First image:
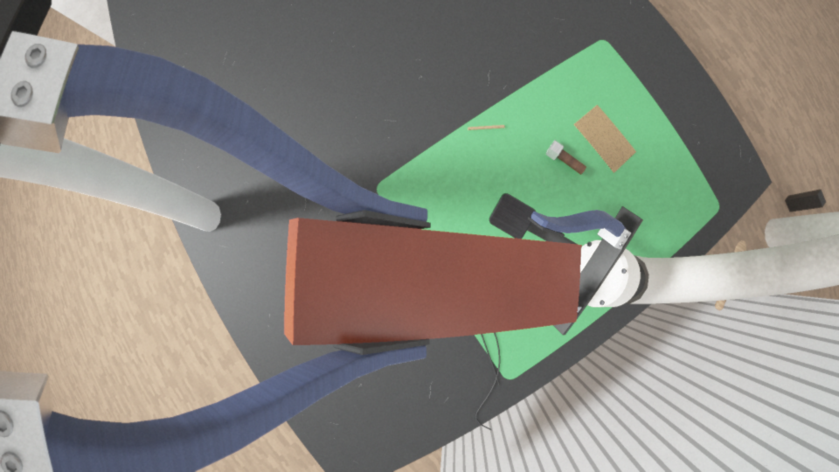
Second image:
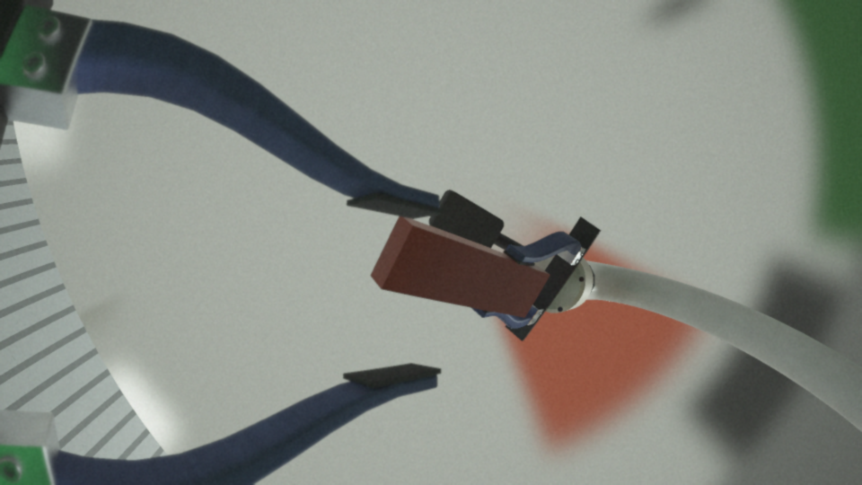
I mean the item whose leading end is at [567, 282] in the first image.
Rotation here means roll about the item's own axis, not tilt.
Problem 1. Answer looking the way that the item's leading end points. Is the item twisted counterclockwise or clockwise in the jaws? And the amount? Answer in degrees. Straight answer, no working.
clockwise, 5.6°
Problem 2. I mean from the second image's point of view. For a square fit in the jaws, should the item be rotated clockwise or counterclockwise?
clockwise
